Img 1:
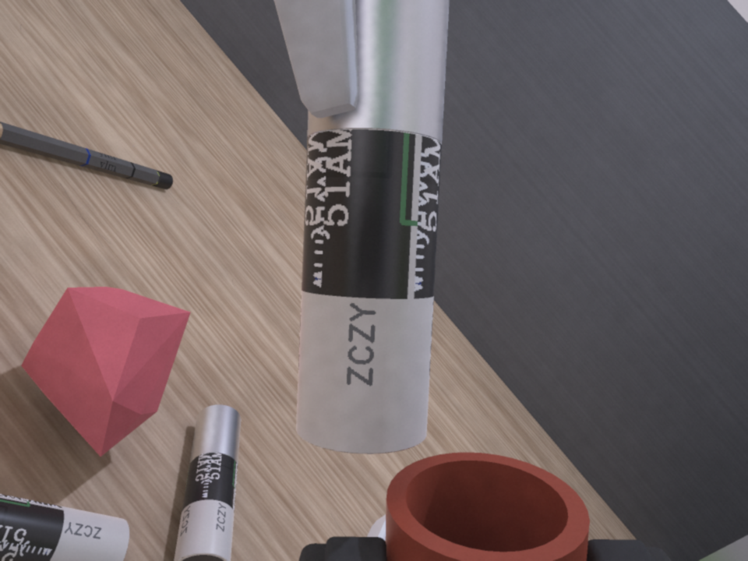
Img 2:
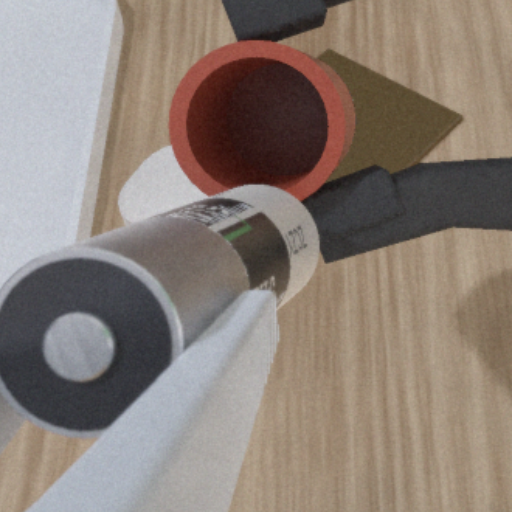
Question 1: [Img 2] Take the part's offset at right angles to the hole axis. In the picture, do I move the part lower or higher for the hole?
Move it higher in the picture.
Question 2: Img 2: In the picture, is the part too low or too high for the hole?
It's too low in the picture.
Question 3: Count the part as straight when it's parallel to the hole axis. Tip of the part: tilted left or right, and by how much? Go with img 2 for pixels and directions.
Right by 7°
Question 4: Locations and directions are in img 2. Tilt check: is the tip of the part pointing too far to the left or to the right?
right
